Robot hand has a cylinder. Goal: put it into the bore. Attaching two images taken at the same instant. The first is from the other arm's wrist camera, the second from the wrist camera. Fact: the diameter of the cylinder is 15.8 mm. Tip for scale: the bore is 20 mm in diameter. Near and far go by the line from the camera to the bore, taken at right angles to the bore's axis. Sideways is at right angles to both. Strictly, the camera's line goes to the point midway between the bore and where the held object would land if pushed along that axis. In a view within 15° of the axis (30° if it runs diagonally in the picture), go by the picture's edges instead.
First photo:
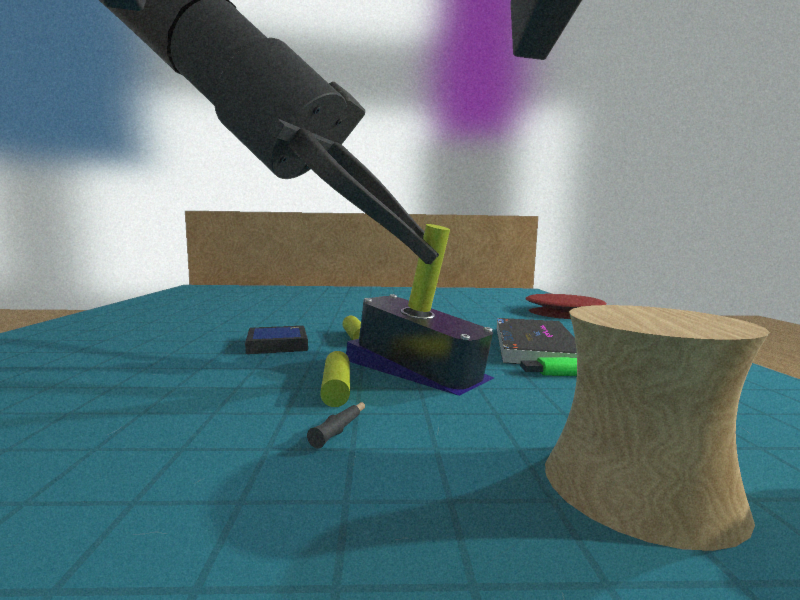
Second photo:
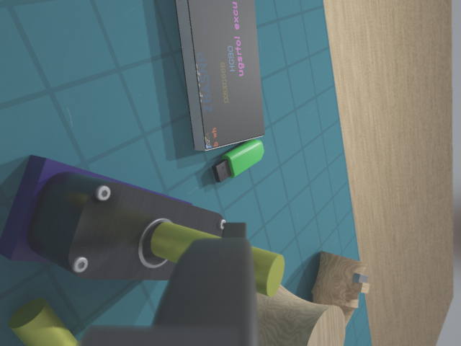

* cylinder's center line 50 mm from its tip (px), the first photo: (436, 235)

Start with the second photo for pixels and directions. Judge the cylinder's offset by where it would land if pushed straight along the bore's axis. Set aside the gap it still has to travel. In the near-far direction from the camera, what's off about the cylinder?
It's too near the camera.

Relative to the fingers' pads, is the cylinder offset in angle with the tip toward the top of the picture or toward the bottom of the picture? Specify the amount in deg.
up, 4°
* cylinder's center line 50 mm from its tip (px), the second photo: (262, 271)
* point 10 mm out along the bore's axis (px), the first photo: (419, 298)
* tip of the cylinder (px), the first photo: (419, 307)
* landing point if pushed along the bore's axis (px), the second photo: (159, 237)
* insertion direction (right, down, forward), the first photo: [-0.13, 0.96, 0.26]
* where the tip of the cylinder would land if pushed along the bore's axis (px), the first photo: (418, 311)

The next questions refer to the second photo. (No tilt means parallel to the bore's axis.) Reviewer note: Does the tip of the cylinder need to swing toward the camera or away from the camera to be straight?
The tip needs to swing 5° away from the camera.

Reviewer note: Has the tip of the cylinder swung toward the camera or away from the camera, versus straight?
The tip has swung 5° toward the camera.
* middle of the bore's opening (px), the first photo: (417, 312)
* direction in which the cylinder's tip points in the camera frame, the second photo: [-0.86, -0.15, 0.49]
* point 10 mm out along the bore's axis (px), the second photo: (175, 249)
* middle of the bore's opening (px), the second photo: (159, 243)
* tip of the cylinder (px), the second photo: (163, 238)

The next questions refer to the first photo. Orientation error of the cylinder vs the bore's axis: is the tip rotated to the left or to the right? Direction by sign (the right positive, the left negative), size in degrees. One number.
-4

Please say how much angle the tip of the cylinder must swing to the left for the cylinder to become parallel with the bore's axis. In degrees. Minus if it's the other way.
-4
